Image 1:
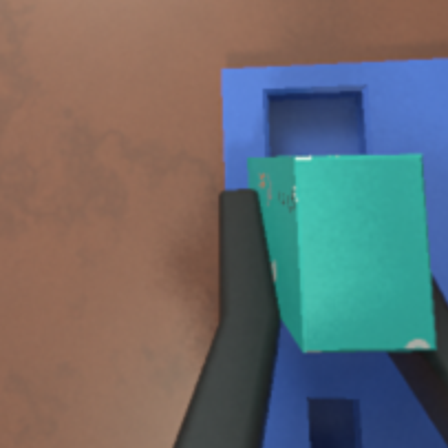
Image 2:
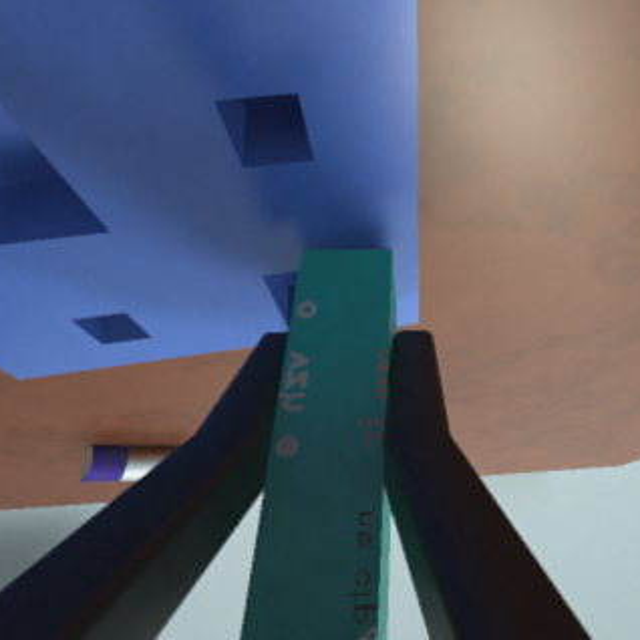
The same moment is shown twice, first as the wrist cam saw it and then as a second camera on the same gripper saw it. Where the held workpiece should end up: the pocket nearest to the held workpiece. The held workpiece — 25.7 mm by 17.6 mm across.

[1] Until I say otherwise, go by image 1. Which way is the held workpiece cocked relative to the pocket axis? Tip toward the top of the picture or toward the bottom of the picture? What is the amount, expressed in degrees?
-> 3 degrees up
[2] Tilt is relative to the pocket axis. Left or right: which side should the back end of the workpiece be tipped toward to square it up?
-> Left
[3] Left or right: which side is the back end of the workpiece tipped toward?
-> Right
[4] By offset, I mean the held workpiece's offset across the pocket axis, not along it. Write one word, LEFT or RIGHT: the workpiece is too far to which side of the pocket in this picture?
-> LEFT
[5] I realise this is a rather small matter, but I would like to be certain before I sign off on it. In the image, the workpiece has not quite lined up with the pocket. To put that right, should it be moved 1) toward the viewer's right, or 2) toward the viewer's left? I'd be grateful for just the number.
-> 1
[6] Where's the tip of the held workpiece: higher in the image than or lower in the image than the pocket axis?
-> lower
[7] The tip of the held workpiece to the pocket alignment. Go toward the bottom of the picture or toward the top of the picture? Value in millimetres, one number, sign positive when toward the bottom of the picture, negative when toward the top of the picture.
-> -13
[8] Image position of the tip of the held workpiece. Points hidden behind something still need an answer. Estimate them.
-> (287, 213)
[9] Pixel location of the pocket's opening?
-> (318, 156)
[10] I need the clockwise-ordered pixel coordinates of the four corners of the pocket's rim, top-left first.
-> (267, 93), (363, 89), (372, 222), (273, 223)
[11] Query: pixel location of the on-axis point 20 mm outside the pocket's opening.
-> (327, 150)
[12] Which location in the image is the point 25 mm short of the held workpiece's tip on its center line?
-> (311, 225)
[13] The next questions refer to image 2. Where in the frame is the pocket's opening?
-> (324, 301)
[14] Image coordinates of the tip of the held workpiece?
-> (353, 279)
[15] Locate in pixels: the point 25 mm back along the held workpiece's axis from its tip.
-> (343, 402)
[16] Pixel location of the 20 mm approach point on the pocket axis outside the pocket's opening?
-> (327, 390)
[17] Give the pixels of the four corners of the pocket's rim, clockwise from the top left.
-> (260, 278), (367, 264), (376, 319), (287, 331)
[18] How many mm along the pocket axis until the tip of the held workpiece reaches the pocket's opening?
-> 2 mm
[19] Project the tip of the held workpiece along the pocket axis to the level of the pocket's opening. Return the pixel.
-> (353, 271)
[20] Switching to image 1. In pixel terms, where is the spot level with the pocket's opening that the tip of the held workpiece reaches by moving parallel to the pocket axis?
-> (287, 212)
